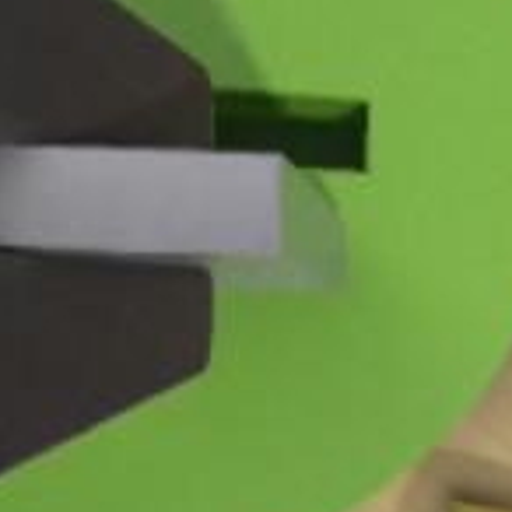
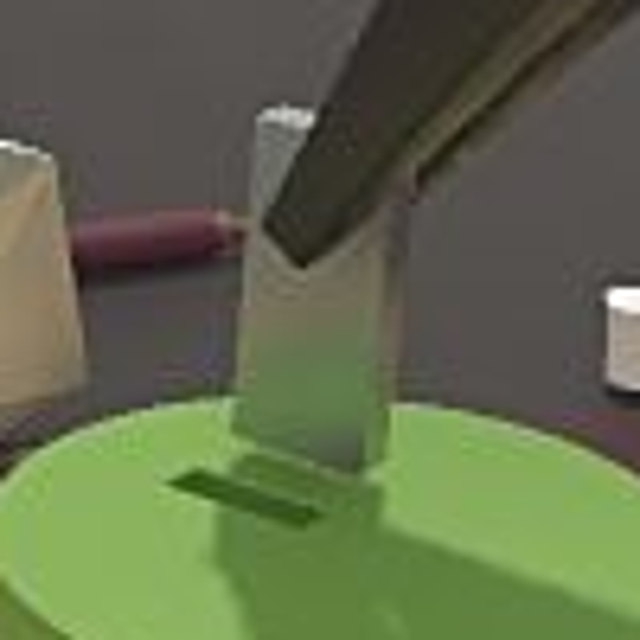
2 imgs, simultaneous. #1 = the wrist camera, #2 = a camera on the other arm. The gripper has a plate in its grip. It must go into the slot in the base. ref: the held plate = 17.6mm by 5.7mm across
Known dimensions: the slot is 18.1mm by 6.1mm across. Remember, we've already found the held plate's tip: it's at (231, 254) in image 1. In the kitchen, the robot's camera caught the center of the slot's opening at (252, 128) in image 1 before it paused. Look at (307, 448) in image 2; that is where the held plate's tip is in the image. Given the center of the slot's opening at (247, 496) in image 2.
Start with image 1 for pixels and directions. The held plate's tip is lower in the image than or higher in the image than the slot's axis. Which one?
lower
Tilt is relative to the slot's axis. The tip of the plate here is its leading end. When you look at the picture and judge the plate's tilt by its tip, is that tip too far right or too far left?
The tip is too far right.
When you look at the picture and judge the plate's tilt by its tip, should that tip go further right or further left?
The tip should go further left.
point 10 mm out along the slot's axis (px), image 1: (236, 109)
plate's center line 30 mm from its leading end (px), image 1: (142, 216)
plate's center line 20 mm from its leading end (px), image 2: (322, 288)
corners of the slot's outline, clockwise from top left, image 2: (165, 483), (196, 466), (330, 509), (301, 527)
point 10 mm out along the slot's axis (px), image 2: (252, 414)
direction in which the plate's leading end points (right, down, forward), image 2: [-0.08, 0.97, 0.23]
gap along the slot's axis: 2.5 mm
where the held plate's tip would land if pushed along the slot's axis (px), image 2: (306, 468)
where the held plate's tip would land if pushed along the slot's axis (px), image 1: (235, 256)
